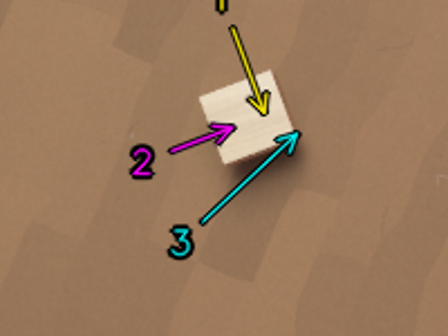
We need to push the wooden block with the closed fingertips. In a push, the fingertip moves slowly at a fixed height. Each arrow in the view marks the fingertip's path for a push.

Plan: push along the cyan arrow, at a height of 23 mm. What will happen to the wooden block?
It slides, and turns counterclockwise by about 20° (seen from above).
